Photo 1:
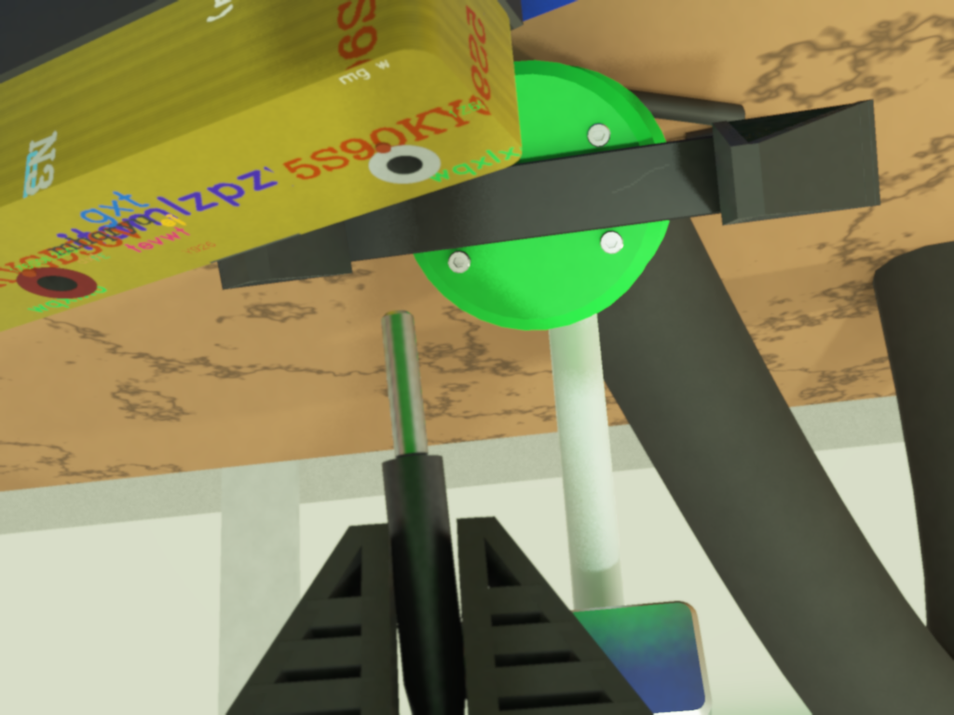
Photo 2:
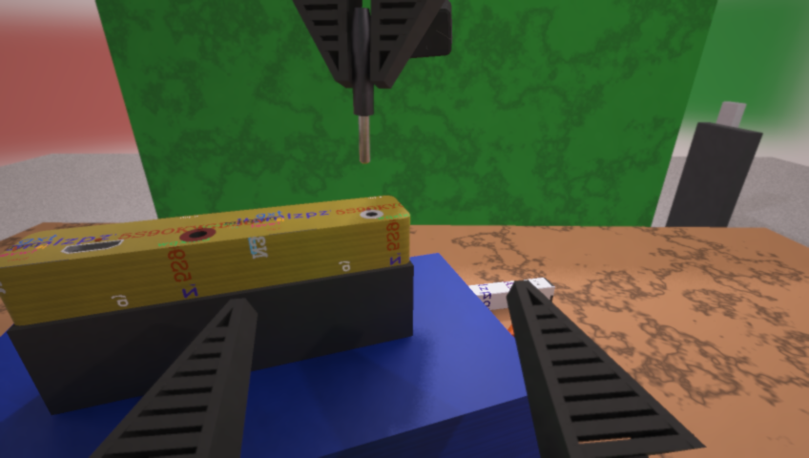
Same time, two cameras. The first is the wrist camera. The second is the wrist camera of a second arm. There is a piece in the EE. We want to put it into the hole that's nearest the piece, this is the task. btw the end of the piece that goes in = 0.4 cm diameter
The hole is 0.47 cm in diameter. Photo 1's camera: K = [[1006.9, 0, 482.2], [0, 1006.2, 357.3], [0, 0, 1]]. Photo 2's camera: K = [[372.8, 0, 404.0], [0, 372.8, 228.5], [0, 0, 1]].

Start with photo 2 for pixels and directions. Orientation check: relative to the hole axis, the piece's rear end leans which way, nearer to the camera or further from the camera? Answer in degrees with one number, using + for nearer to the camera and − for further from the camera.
+7
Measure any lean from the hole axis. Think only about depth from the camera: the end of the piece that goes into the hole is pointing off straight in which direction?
Away from the camera
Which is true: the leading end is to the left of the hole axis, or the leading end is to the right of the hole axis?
Left
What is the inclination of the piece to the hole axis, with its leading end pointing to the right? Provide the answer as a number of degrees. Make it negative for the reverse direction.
-1
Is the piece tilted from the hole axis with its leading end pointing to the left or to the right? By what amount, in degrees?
Left, 1°
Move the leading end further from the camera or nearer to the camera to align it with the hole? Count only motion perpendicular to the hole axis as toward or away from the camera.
Nearer
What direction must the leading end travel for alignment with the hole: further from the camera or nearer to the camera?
Nearer
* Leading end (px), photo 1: (396, 313)
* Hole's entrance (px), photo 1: (404, 164)
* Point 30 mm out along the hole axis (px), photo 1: (416, 385)
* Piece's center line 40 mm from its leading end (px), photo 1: (432, 654)
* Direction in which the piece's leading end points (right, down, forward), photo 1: [-0.12, -0.97, 0.23]
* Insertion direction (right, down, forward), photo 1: [-0.07, -0.94, 0.34]
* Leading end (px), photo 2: (365, 162)
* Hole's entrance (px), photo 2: (371, 214)
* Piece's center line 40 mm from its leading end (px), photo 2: (362, 43)
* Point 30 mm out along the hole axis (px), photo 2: (368, 137)
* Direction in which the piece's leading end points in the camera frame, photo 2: [-0.03, 0.86, 0.51]
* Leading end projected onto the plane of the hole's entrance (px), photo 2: (367, 213)
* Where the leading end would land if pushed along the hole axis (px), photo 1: (389, 164)
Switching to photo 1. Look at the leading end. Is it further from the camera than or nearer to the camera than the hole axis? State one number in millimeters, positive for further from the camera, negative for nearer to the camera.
-0.1
